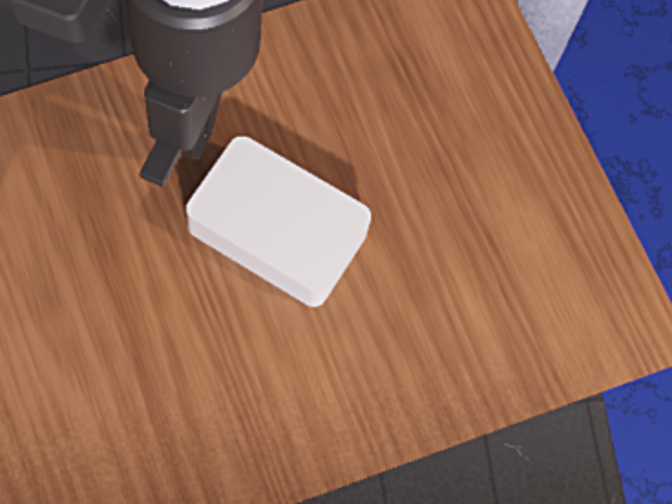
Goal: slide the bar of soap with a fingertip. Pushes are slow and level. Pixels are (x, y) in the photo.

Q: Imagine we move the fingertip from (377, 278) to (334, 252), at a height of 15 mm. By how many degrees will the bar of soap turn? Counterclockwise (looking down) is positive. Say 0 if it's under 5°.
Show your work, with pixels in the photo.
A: In the photo, it goes mostly left.
The center of mass is at (277, 220).
The push's line passes through the center of mass.
Pushing left, through the center of mass, slides it with almost no turn.
Answer: 0
